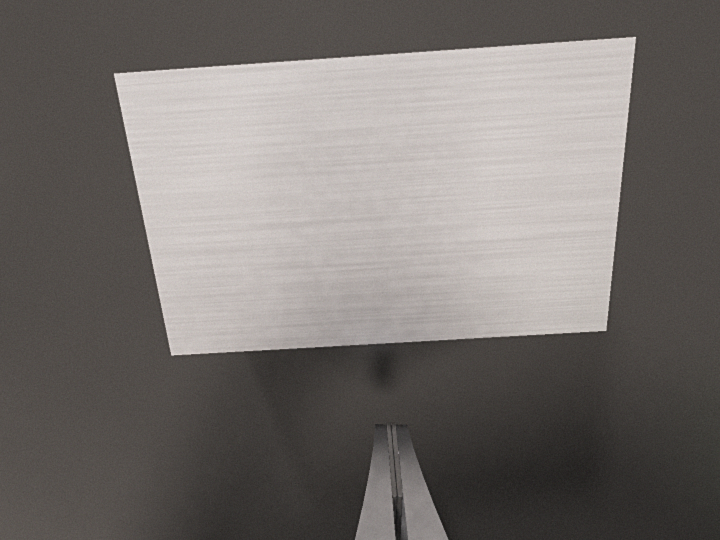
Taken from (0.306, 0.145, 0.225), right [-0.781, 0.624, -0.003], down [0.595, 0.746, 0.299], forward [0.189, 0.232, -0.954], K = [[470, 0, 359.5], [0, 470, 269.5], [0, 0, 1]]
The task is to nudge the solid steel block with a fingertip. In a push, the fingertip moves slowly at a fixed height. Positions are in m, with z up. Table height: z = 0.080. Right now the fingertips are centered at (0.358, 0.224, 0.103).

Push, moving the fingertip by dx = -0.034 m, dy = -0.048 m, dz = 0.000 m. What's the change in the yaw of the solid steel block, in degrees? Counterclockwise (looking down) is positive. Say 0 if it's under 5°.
0

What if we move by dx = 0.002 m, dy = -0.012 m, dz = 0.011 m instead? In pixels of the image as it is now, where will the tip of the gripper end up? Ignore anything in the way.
(359, 443)

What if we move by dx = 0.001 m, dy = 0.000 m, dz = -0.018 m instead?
(384, 410)
